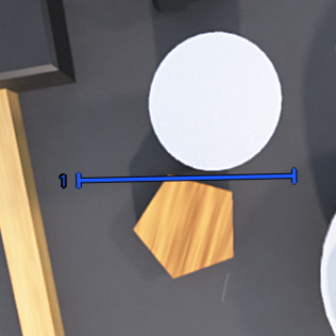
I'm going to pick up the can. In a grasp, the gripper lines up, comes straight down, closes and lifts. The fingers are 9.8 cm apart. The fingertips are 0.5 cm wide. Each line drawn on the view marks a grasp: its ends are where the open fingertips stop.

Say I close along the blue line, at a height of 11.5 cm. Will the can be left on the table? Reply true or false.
true
